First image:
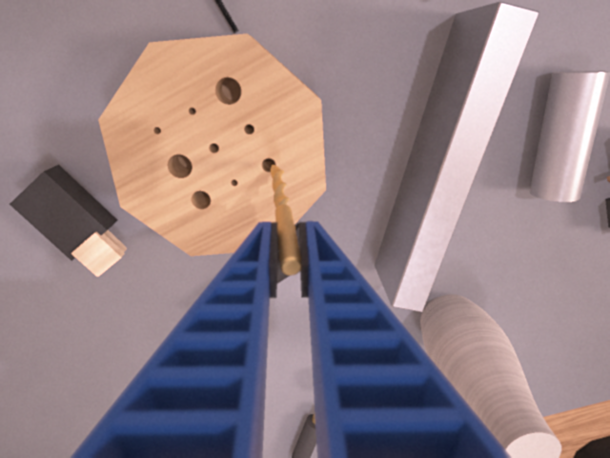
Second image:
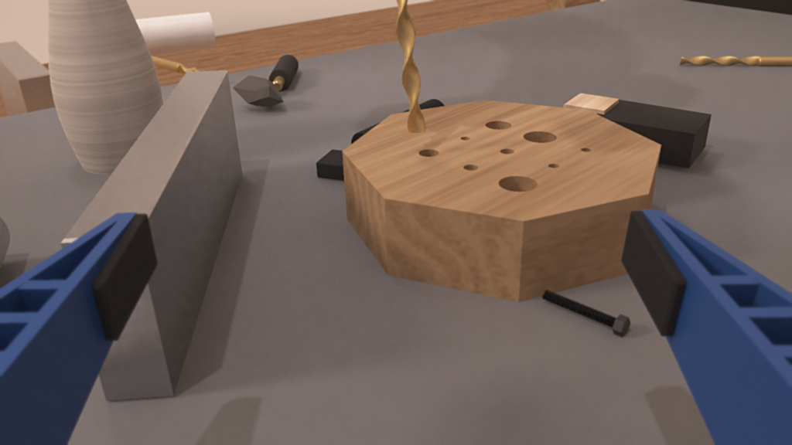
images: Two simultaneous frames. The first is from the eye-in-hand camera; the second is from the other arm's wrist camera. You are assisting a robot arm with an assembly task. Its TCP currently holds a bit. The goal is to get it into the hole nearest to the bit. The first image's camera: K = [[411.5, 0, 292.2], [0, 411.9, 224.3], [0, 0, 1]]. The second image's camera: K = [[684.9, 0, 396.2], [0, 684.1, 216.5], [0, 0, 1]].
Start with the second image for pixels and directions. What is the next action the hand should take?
Tilt the bit's tail end 5° right and 4° towards the camera, pivoting on its leading end. Shift the bit 3.6 mm right and 1.2 mm away from the camera. Then guide it straight in.
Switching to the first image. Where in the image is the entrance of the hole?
[268, 165]
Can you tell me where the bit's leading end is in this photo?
[277, 169]
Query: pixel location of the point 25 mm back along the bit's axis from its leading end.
[280, 191]
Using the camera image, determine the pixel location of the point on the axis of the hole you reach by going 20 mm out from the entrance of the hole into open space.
[266, 177]
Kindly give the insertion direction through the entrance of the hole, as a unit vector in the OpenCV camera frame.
[-0.01, -0.37, 0.93]
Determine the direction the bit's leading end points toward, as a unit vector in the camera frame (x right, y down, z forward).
[-0.08, -0.45, 0.89]
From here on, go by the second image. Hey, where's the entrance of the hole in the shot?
[428, 153]
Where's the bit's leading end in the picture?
[417, 131]
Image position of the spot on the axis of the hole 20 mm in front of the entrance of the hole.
[428, 92]
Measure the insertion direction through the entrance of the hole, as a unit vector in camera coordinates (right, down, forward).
[0.03, 0.89, 0.46]
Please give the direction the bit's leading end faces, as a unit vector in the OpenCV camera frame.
[0.12, 0.91, 0.39]
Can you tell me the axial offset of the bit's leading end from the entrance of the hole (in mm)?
7.8
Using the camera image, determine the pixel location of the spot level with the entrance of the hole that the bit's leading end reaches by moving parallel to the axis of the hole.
[417, 154]
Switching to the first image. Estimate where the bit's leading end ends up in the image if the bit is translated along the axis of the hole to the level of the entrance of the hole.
[277, 165]
